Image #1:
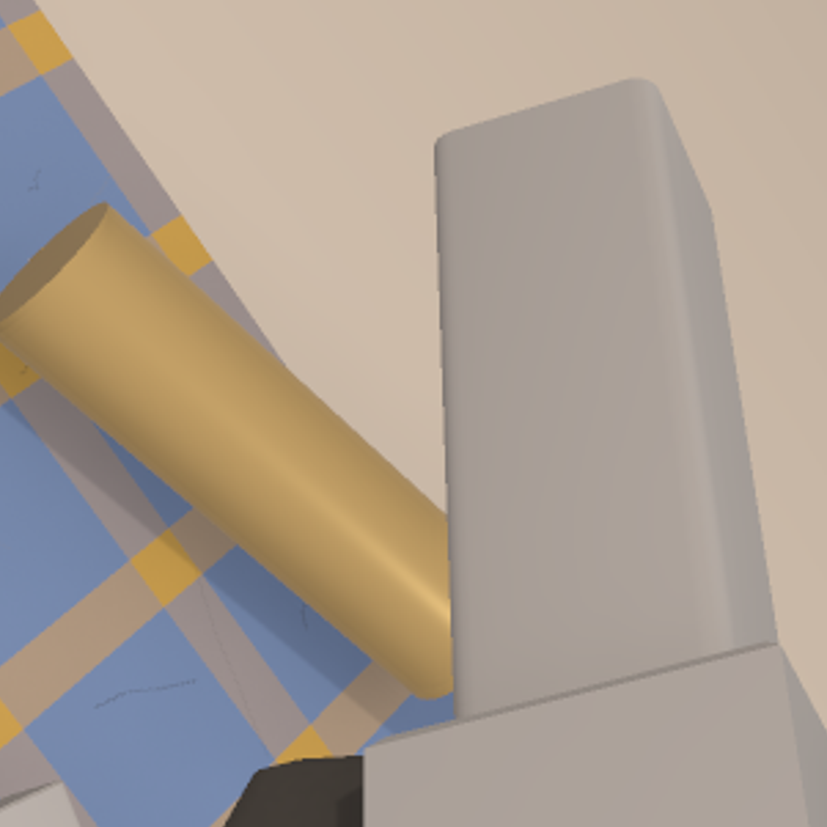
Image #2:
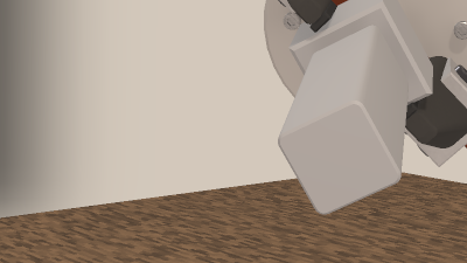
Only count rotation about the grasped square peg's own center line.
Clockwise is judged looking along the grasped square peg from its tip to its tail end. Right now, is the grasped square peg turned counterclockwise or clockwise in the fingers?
clockwise

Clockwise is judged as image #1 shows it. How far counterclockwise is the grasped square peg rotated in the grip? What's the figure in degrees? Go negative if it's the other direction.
15.8

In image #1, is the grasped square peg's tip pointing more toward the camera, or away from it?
away
